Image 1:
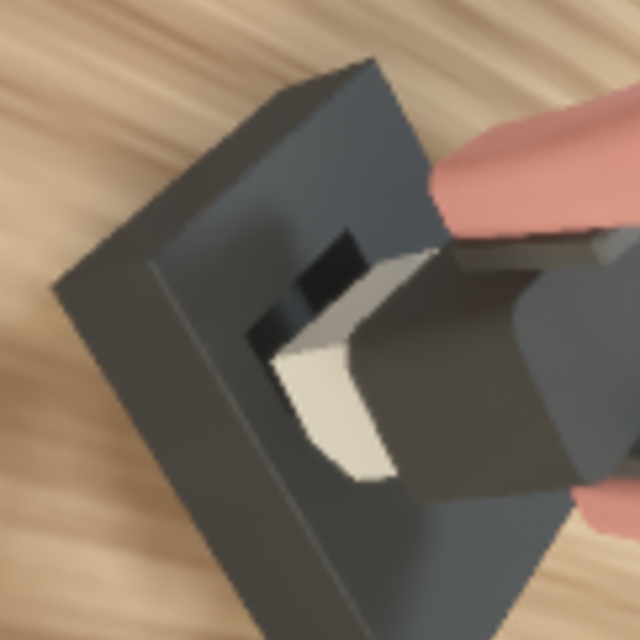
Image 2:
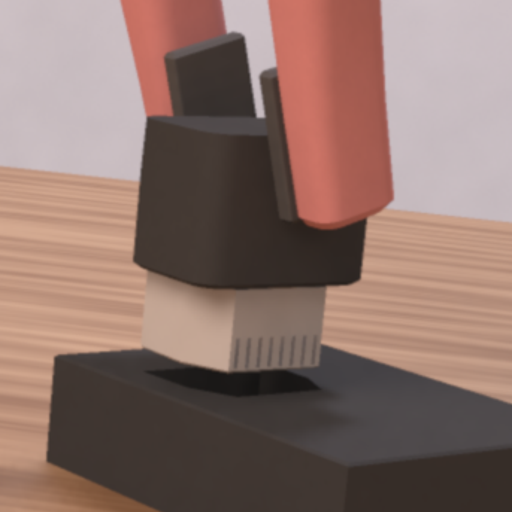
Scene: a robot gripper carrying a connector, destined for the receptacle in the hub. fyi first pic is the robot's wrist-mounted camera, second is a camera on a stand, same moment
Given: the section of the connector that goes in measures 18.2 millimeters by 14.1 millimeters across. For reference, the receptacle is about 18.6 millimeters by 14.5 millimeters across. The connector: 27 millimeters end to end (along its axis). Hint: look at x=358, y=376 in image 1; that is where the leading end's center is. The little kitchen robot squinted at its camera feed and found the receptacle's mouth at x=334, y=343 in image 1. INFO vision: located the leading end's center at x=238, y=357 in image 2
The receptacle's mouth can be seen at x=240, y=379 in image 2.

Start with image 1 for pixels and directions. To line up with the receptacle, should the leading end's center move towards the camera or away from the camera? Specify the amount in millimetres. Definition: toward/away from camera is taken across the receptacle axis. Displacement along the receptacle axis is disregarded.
away, 1.4 mm

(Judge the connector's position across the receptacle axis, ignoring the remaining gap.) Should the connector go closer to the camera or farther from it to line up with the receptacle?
Farther

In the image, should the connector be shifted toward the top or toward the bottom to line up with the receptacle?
Toward the top

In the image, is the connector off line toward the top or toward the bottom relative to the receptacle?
Toward the bottom

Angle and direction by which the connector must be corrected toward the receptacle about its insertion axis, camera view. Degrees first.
4° counterclockwise

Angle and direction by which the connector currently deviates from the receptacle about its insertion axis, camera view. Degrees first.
4° clockwise
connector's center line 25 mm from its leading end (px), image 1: x=588, y=336
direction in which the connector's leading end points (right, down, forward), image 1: [-0.73, 0.21, 0.65]
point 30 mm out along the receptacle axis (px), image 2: x=265, y=128
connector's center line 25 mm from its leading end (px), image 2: x=259, y=144
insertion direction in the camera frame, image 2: [-0.08, 0.97, 0.21]
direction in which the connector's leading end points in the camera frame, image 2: [-0.08, 0.97, 0.21]
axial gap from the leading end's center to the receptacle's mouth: 3.4 mm
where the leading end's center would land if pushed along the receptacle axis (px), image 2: x=235, y=385
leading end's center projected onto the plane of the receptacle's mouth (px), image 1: x=331, y=380
